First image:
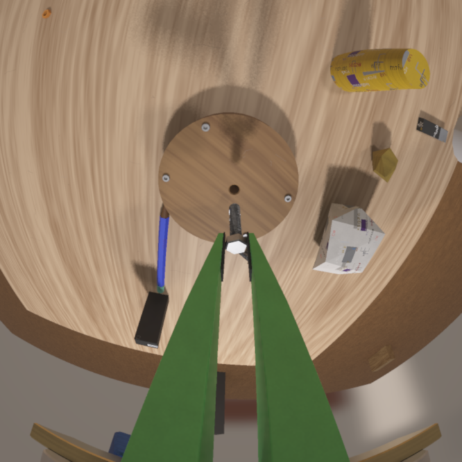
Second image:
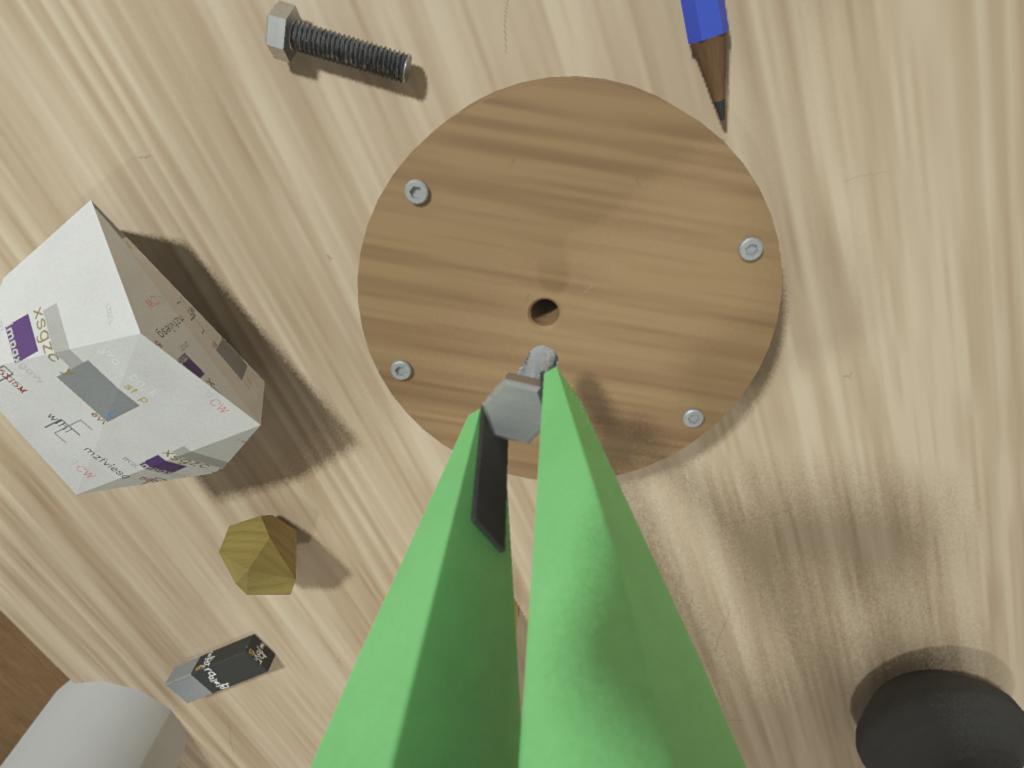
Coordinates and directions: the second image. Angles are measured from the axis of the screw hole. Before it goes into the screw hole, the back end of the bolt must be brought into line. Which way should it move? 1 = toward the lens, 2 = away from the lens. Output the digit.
2

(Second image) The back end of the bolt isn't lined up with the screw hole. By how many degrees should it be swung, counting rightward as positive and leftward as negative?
+7.7°

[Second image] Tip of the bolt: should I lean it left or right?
Left.
